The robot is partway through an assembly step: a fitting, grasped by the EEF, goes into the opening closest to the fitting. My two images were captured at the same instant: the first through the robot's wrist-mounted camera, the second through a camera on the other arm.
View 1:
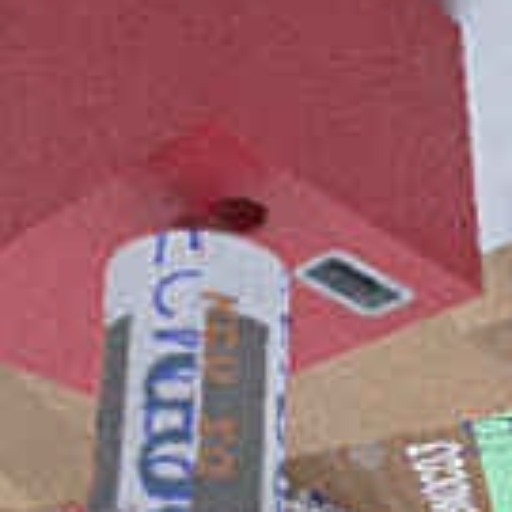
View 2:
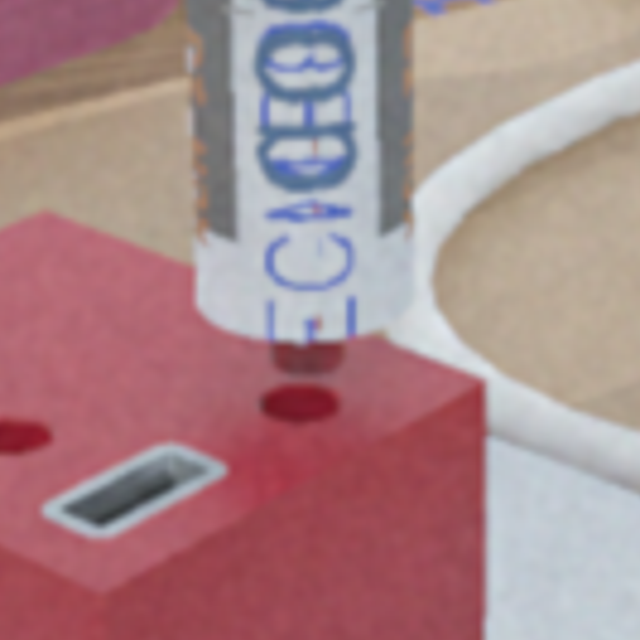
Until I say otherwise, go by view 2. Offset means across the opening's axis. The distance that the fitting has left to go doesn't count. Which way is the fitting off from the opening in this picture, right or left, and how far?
Right, 0.7 mm

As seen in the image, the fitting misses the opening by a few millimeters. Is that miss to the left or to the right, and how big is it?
To the right, 0.7 mm

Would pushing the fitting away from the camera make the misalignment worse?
Yes

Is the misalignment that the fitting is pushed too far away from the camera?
Yes

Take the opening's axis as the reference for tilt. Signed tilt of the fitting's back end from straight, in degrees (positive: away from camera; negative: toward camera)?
+2.4°
